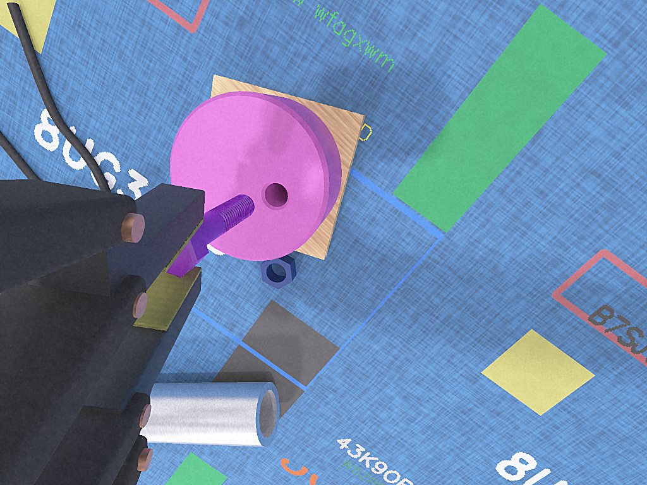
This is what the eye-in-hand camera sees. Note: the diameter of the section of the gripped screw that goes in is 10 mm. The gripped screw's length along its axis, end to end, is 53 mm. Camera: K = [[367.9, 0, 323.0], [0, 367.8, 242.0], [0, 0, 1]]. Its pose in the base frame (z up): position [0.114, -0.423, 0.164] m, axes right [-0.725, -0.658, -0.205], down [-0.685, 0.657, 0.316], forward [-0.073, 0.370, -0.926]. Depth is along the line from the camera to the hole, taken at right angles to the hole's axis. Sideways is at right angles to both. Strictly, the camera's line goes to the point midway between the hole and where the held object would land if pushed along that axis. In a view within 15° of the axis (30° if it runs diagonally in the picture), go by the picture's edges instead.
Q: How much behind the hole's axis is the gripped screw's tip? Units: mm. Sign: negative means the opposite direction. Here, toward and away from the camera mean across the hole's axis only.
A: 7
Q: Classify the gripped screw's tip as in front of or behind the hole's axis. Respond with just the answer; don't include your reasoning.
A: Behind
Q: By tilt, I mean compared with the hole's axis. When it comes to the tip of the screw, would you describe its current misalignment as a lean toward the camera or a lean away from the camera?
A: Toward
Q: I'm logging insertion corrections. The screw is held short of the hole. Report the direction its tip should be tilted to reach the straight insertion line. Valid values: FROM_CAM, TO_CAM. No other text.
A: FROM_CAM
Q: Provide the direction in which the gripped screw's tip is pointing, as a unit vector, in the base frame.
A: [0.01, -0.03, -1.00]
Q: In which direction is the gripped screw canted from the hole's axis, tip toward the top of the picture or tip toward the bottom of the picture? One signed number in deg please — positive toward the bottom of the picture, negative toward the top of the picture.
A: -1.1
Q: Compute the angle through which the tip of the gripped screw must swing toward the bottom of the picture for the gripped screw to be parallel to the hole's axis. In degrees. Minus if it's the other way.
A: 1.1
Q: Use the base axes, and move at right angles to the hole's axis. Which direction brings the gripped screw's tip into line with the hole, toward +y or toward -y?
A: -y
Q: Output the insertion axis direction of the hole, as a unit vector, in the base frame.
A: [0.00, 0.00, -1.00]
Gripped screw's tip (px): (244, 205)
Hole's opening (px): (275, 195)
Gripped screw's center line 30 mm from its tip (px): (208, 227)
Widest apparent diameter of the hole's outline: 25 px
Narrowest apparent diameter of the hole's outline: 23 px
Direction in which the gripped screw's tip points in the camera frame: [0.22, -0.34, 0.91]
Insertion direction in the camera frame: [0.21, -0.32, 0.93]
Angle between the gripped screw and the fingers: 13.8°
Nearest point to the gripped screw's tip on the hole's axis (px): (260, 204)
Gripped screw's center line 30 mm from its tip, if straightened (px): (209, 224)
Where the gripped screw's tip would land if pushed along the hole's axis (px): (260, 196)
